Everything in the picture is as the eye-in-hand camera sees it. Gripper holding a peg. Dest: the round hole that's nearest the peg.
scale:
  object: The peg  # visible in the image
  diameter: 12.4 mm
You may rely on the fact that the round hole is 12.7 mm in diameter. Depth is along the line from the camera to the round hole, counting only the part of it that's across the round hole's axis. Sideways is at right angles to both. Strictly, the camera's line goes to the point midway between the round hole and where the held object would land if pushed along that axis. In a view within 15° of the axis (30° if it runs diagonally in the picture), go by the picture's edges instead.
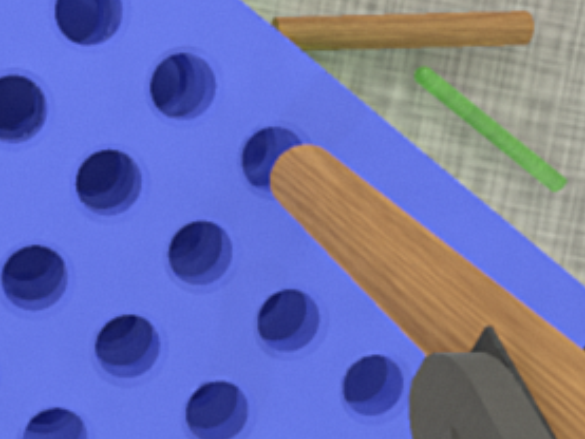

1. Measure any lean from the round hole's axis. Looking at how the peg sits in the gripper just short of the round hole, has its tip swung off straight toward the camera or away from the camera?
Its tip has swung 4° toward the camera.
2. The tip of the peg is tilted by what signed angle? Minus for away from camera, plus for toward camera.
+4°
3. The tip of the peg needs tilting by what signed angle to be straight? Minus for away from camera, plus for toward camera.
-4°
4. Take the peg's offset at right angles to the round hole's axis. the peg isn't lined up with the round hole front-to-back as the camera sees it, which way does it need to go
forward, toward the camera
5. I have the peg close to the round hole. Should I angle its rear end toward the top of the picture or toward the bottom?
Top
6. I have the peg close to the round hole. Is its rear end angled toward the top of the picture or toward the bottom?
Bottom
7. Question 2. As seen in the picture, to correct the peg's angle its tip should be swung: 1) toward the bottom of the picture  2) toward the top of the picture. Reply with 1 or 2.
1
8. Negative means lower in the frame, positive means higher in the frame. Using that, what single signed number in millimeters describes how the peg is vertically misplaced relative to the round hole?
-1.1 mm
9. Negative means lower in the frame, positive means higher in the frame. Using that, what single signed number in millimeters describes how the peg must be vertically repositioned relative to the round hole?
+1.1 mm
